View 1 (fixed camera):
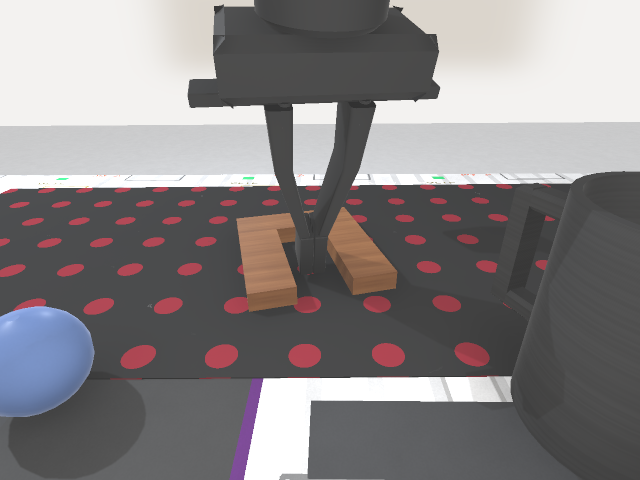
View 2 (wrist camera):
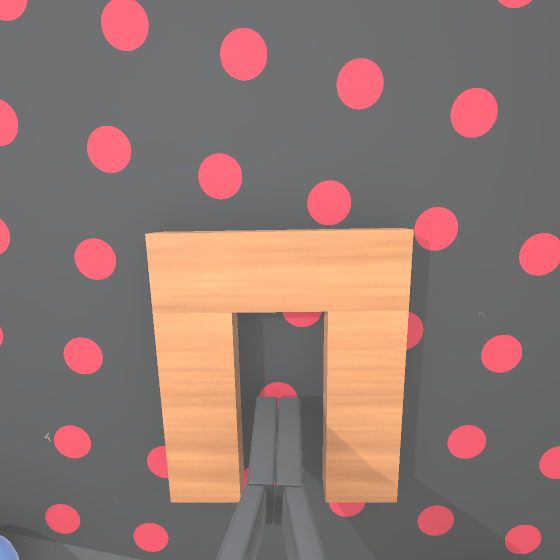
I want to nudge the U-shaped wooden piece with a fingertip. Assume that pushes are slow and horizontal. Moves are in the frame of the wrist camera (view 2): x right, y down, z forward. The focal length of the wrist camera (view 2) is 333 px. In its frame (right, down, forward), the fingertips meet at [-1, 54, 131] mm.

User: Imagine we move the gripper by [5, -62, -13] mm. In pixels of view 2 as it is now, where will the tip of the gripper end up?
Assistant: [291, 256]

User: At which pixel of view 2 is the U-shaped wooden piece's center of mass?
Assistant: [280, 357]

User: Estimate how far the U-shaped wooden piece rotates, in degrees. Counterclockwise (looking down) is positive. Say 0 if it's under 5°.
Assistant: 0
